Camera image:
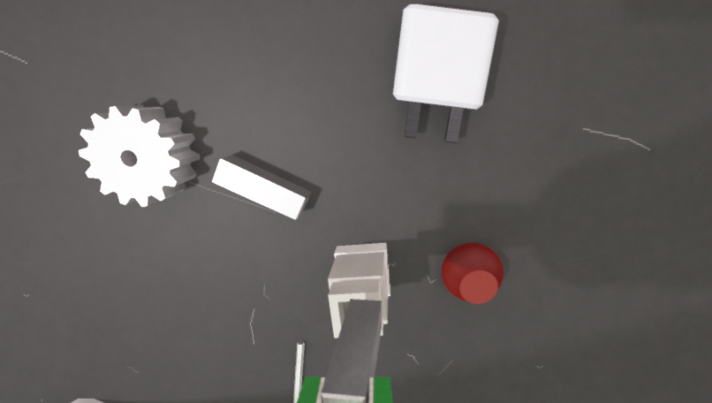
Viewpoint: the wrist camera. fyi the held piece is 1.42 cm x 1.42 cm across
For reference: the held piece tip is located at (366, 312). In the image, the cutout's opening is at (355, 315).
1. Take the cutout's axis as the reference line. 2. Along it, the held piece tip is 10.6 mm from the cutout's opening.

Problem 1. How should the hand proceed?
Swing the held piece's back end 4° right and 3° to the near side, pivoting on its leading end. Turn it 5° counterclockwise, as seen from its back end. Shift the held piece 4.6 mm left and 10.2 mm to the far side. Then guide it straight in.

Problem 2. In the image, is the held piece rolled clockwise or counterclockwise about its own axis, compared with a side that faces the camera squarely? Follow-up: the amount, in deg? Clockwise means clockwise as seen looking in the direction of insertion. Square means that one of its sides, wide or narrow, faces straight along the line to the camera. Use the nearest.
Counterclockwise, 11°
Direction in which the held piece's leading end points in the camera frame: [0.11, -0.31, 0.94]
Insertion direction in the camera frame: [0.04, -0.27, 0.96]
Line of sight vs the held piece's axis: 38°
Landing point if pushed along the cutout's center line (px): (367, 298)
